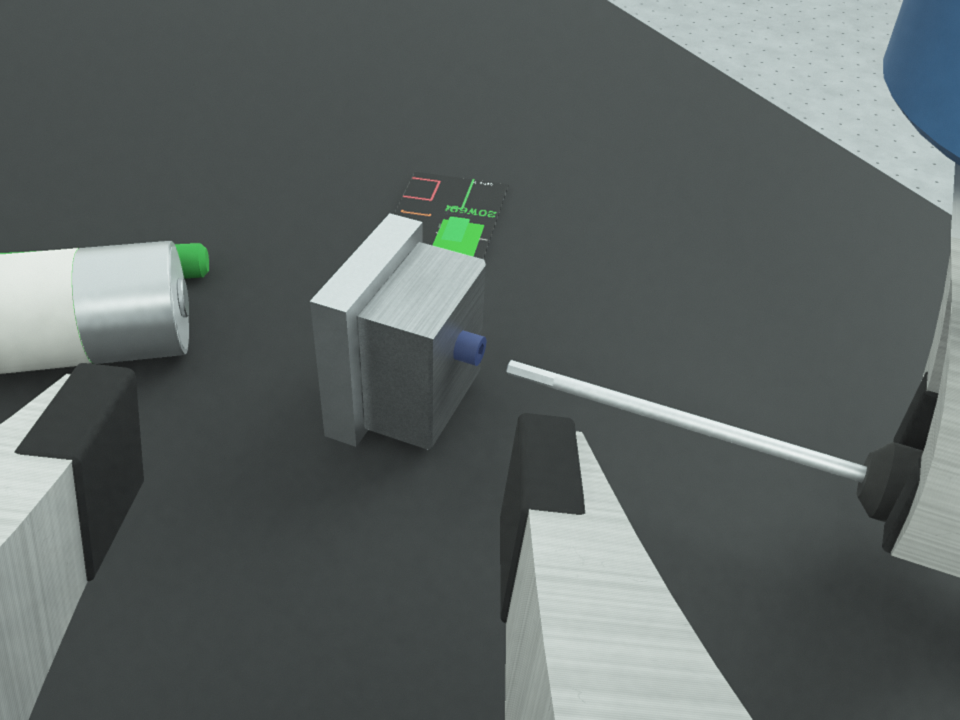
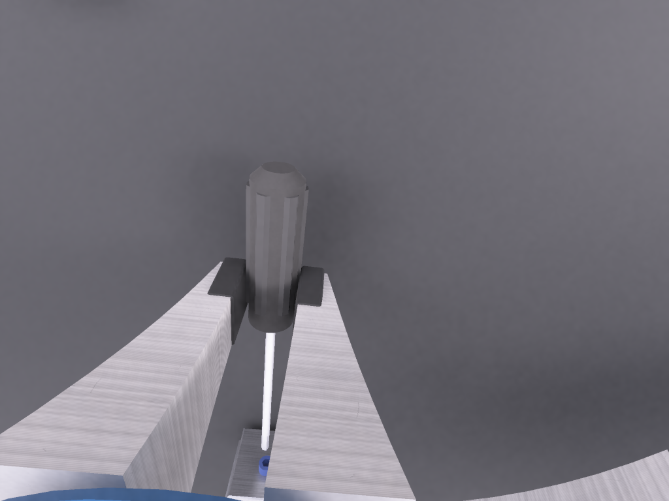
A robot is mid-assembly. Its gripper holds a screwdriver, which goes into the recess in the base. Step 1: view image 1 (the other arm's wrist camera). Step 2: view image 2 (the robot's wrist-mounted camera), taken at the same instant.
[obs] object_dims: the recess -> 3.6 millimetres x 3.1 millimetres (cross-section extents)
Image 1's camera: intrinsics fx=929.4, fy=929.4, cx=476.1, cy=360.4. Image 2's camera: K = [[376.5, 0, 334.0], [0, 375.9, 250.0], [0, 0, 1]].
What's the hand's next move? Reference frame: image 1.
Shift the screwdriver 1.4 mm toward the top of the picture and 3.1 mm nearer to the camera. Then guide it straight in.

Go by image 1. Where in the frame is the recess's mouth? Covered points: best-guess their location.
[480, 351]

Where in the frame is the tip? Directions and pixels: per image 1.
[508, 367]

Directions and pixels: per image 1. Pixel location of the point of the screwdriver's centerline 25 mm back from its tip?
[626, 402]

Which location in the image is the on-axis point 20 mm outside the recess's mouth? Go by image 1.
[574, 379]

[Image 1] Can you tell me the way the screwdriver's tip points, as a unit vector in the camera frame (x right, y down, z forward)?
[-0.92, -0.28, 0.27]

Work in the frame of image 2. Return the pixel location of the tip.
[264, 447]

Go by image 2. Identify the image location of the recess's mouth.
[266, 462]

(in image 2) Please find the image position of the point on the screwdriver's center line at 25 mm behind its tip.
[266, 410]

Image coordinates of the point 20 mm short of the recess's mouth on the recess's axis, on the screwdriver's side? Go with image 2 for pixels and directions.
[267, 434]

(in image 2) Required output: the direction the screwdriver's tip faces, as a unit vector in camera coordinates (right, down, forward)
[-0.12, 0.85, 0.52]

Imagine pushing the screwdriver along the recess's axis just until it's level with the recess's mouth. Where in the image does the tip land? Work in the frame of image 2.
[264, 455]

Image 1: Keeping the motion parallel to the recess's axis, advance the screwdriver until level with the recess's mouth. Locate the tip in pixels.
[482, 359]
